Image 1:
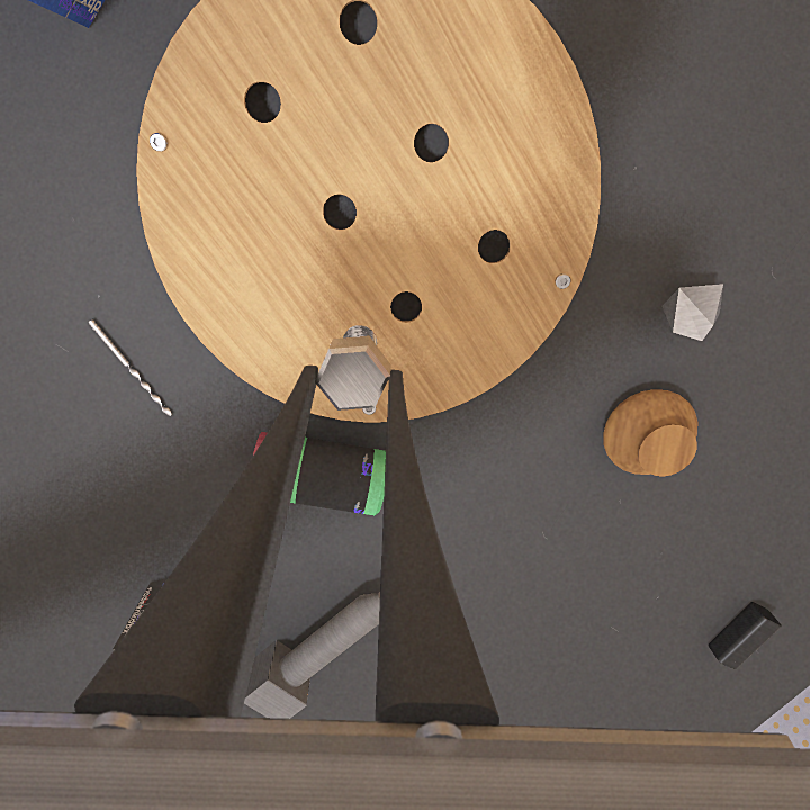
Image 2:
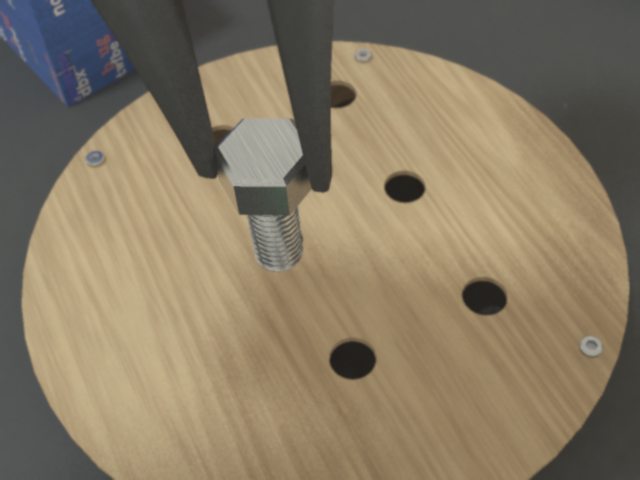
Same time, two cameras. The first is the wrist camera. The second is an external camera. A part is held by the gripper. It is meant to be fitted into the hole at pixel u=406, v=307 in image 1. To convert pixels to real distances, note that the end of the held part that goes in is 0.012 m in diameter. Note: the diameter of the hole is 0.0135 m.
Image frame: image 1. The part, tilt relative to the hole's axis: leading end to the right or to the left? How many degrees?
right, 1 degree

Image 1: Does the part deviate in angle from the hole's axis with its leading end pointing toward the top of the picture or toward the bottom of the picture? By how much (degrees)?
0 degrees
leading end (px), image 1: [360, 341]
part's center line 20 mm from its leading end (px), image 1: [356, 359]
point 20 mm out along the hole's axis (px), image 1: [408, 319]
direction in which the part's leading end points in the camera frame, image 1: [-0.02, -0.40, 0.92]
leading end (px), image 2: [278, 252]
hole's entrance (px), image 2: [352, 358]
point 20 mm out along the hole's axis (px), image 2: [352, 322]
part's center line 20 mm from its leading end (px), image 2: [271, 201]
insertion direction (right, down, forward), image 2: [0.04, 0.58, 0.81]
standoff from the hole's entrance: 49 mm
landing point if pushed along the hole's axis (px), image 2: [291, 351]
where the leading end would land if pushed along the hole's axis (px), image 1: [365, 307]
